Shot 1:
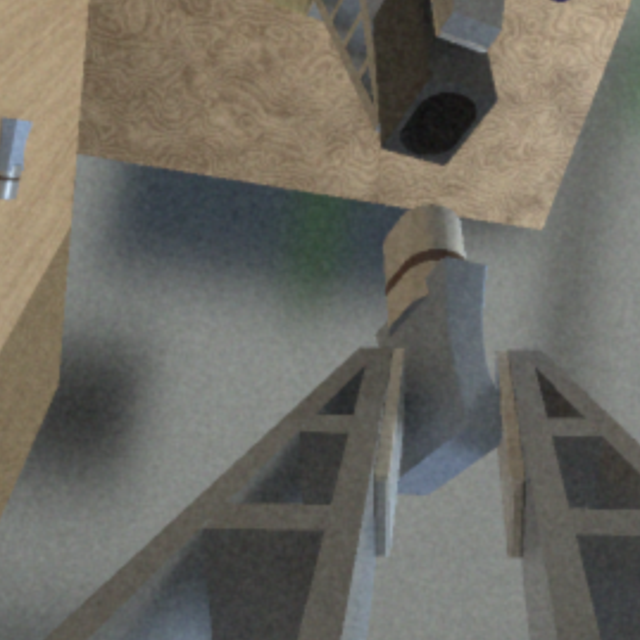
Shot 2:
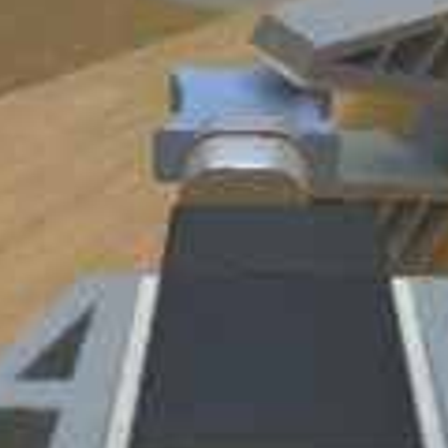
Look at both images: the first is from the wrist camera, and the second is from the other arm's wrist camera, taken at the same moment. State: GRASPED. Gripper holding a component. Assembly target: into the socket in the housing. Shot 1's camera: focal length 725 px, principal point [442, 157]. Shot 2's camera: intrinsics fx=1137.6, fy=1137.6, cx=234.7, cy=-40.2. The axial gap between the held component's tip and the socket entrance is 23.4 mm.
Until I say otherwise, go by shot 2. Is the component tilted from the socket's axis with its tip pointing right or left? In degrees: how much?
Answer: 0 degrees
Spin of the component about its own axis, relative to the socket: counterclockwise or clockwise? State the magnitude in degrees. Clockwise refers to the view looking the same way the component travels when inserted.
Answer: counterclockwise, 1 degree
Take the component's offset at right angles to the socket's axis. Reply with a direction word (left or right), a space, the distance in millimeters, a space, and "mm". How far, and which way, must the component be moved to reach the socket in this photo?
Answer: right 3.7 mm
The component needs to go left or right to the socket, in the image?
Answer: Right
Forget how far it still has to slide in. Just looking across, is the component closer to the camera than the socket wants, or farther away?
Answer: farther away
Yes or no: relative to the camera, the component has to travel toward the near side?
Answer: Yes
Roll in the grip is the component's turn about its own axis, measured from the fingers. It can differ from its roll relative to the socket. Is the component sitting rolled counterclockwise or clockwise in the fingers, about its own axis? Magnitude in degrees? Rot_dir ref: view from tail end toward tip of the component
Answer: clockwise, 28 degrees
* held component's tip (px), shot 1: [420, 231]
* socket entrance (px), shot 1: [438, 125]
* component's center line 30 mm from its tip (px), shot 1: [438, 399]
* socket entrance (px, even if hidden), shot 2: [274, 268]
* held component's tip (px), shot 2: [243, 203]
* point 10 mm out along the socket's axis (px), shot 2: [274, 224]
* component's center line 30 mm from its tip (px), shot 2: [249, 114]
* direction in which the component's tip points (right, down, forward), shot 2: [-0.04, 0.24, -0.97]
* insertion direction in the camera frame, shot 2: [-0.03, 0.24, -0.97]
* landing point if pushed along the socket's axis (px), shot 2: [238, 301]
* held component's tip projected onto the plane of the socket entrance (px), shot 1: [410, 132]
